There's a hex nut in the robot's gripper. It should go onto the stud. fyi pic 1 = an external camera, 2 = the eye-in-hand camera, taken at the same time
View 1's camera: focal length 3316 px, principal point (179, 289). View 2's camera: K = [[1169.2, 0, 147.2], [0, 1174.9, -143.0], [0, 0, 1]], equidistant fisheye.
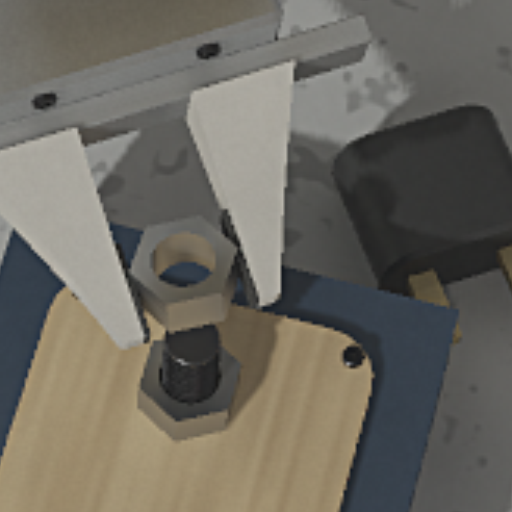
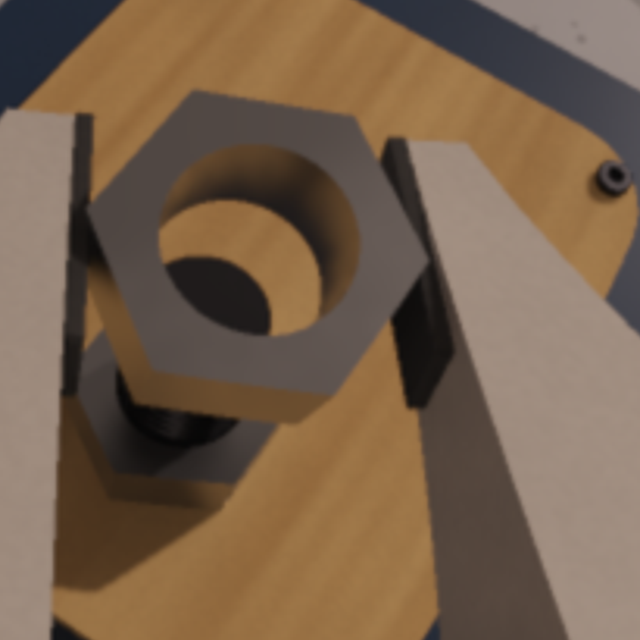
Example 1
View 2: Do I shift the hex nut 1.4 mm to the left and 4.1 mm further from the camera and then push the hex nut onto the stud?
No. Swing the hex nut's tail end 5 deg to the left and 7 deg further from the camera, pivoting on its bottom. Then make that move, and slide it straight on.
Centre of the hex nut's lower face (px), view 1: (186, 288)
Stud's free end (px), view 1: (192, 339)
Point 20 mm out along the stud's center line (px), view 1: (195, 294)
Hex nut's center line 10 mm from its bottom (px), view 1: (183, 260)
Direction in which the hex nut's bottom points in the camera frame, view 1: [0.06, 0.56, 0.83]
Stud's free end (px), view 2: (203, 314)
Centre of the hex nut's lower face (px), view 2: (231, 285)
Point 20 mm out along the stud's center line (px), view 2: (237, 196)
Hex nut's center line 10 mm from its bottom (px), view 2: (260, 238)
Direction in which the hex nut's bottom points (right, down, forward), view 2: [-0.12, 0.61, 0.78]
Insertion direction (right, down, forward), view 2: [-0.08, 0.72, 0.69]
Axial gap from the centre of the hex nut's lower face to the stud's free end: 14.7 mm
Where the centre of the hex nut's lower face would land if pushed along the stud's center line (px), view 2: (206, 361)
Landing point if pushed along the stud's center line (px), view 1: (184, 321)
